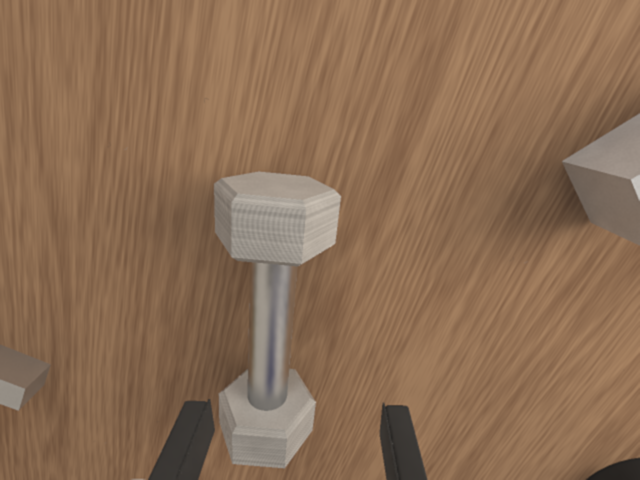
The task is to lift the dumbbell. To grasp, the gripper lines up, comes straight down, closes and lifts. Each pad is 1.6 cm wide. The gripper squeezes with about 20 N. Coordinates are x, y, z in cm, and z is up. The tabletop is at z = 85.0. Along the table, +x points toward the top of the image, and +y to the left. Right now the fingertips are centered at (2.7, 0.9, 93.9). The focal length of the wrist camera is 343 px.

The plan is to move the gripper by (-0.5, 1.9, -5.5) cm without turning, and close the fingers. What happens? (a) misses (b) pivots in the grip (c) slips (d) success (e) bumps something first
c
